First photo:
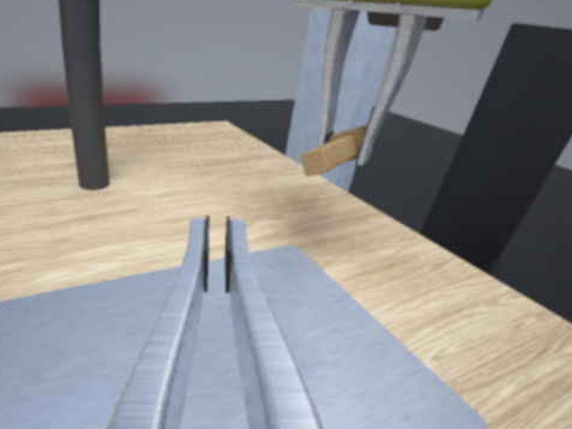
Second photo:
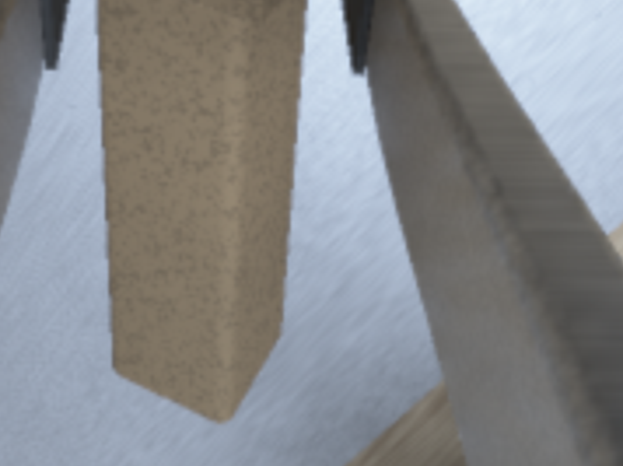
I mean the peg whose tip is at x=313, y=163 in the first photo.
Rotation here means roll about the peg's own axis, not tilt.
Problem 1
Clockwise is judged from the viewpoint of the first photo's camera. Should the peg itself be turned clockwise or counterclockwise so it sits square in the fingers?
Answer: Clockwise
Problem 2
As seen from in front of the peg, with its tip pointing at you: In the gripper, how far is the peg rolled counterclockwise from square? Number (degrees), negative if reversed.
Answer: 28
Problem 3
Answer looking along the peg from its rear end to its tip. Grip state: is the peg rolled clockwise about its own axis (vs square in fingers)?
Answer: Yes
